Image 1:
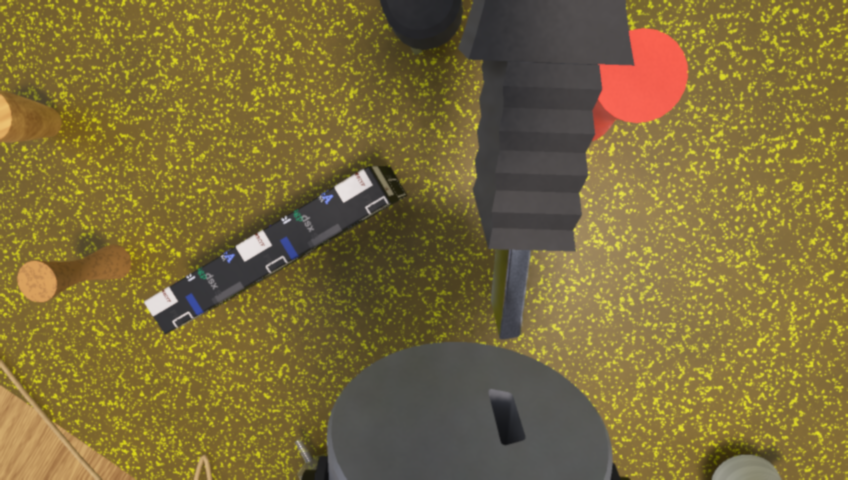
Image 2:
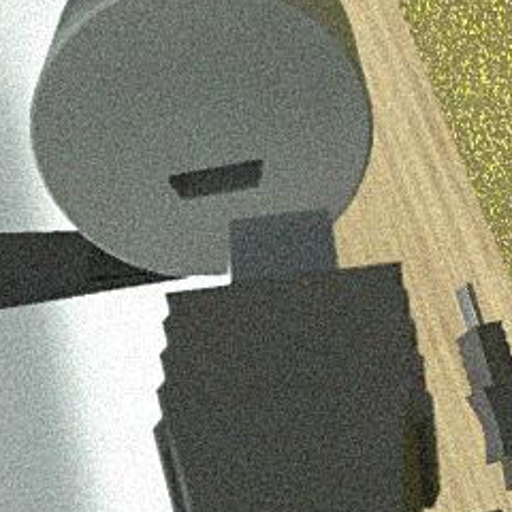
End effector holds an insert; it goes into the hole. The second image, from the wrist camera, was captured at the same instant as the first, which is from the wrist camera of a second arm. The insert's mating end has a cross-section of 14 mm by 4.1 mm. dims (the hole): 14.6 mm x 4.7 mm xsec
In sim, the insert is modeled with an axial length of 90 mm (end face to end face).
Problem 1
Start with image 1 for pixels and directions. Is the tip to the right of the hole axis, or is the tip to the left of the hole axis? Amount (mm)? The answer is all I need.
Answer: 2.2 mm left
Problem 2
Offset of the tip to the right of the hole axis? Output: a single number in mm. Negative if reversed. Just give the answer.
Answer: -2.2
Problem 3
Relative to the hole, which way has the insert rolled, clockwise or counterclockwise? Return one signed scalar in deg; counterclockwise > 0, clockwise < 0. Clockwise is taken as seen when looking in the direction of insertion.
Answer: -3
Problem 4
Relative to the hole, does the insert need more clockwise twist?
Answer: No.
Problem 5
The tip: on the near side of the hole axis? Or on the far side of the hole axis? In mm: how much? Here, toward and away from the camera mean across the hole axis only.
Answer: 8.6 mm to the far side
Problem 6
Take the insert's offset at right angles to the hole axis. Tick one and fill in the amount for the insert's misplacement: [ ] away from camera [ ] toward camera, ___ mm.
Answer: Away from camera, 8.6 mm
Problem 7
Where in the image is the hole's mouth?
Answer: [506, 415]
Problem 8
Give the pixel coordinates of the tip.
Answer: [505, 319]
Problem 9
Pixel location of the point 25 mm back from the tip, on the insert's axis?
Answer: [519, 192]
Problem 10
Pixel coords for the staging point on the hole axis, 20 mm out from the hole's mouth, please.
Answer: [517, 322]
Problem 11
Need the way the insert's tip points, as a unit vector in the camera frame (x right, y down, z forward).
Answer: [-0.04, 0.91, 0.40]
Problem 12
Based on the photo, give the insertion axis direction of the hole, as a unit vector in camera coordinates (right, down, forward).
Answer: [-0.04, 0.92, 0.40]
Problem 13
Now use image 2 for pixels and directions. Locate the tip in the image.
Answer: [281, 225]
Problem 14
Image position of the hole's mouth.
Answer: [218, 180]
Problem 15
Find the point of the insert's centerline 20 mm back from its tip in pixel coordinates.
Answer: [288, 315]
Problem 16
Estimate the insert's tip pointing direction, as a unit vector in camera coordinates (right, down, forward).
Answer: [-0.02, -0.48, 0.88]
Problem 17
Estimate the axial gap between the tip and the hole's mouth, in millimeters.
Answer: 14.9
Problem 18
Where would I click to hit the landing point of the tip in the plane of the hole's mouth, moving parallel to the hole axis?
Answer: [277, 170]
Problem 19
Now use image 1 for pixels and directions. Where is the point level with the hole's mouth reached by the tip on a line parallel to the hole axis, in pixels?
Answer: [498, 383]
